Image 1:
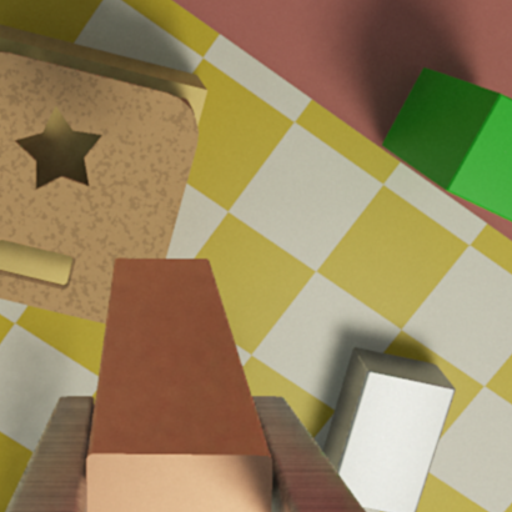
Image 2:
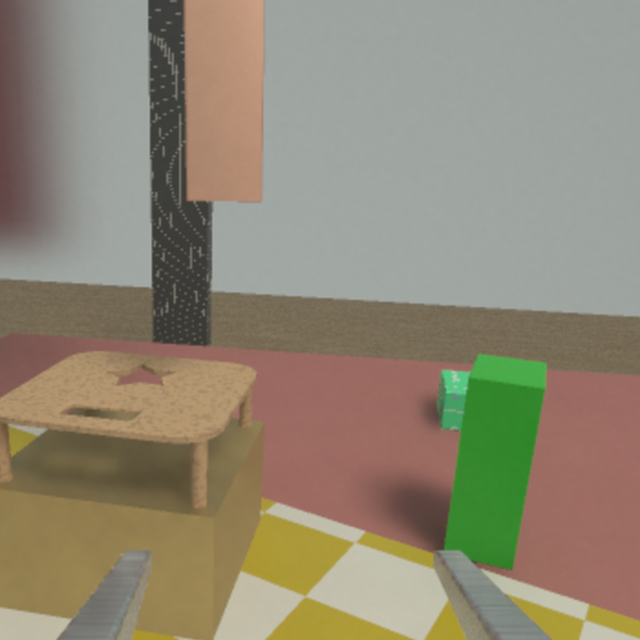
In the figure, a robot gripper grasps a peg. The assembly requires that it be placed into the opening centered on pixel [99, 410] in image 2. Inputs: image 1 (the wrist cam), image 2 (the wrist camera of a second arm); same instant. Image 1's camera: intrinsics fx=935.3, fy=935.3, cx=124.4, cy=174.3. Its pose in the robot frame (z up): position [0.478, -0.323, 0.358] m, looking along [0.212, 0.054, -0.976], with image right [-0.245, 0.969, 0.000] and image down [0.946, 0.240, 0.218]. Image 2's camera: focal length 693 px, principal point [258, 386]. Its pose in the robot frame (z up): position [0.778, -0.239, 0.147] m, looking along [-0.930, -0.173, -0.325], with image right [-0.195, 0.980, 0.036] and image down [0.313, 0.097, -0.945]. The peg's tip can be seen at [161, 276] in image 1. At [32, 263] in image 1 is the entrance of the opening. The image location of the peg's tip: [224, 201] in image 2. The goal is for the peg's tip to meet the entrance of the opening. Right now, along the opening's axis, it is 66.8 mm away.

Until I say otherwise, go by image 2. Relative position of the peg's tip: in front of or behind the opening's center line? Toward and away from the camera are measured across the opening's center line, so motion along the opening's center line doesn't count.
behind
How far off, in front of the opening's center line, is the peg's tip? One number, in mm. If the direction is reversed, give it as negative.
-15
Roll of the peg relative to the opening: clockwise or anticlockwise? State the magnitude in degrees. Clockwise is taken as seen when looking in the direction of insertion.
14 degrees anticlockwise
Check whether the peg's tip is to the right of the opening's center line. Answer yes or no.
yes
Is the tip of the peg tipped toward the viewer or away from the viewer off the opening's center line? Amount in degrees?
5 degrees toward
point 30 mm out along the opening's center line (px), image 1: [22, 294]
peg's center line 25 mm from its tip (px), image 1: [164, 303]
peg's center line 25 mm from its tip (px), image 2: [224, 119]
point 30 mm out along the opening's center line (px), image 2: [95, 321]
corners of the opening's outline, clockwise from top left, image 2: [56, 412], [70, 401], [141, 408], [129, 420]
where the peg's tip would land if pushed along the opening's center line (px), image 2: [220, 393]
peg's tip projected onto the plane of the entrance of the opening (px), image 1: [153, 210]
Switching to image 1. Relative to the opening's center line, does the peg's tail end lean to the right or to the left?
left
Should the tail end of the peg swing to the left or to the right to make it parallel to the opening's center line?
right
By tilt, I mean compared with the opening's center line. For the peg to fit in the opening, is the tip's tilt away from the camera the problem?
Yes
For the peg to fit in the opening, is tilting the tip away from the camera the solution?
No
